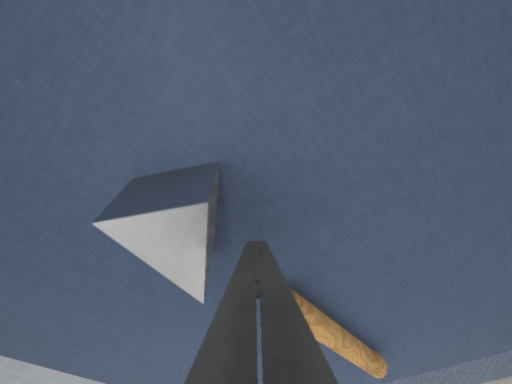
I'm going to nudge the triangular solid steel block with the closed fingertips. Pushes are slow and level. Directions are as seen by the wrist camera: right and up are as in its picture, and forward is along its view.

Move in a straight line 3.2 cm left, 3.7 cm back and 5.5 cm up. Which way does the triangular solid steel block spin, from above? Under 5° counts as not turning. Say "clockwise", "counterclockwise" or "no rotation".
counterclockwise
